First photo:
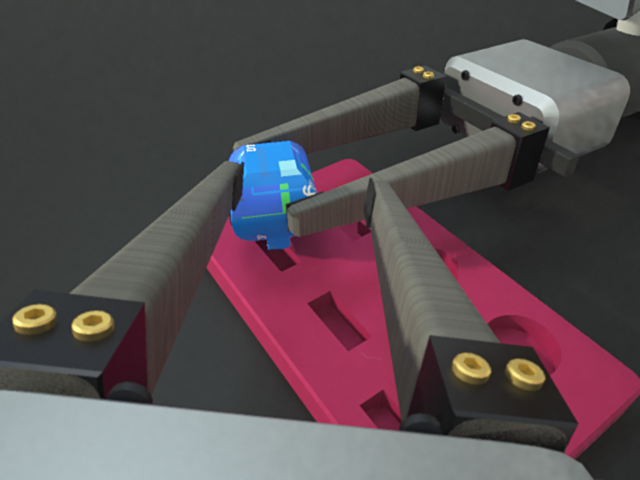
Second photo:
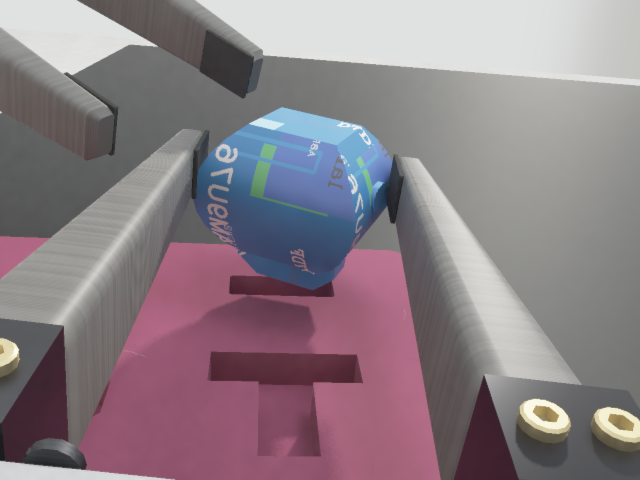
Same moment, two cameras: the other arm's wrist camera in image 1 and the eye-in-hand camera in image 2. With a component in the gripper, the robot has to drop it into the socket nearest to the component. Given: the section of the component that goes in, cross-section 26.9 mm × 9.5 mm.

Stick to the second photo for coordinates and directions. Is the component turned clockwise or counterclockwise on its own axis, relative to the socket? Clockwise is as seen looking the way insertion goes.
Clockwise
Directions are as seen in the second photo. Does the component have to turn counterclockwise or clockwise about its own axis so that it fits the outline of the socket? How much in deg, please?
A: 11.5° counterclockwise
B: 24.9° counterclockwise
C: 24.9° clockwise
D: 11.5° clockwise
B
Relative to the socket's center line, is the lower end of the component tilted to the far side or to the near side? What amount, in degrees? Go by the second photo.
1.5° to the far side
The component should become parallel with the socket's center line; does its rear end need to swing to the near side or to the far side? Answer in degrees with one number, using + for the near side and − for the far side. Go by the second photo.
-1.5
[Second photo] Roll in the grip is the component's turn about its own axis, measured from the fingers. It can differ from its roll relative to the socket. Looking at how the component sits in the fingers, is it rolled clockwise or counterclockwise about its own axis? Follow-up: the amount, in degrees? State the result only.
20.0° clockwise
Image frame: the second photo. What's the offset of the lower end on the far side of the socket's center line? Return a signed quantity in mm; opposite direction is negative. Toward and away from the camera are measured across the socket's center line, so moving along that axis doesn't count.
-2.3
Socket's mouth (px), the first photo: [275, 248]
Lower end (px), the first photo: [277, 237]
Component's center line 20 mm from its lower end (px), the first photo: [273, 201]
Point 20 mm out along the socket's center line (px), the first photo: [271, 214]
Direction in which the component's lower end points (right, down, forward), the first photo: [0.02, 0.76, 0.65]
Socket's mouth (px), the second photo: [281, 286]
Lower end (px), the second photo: [288, 276]
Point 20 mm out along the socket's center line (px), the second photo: [285, 217]
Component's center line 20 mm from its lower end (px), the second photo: [297, 207]
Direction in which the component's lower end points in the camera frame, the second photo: [-0.13, 0.89, 0.43]
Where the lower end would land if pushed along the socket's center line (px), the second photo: [287, 290]
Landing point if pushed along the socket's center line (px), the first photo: [277, 244]
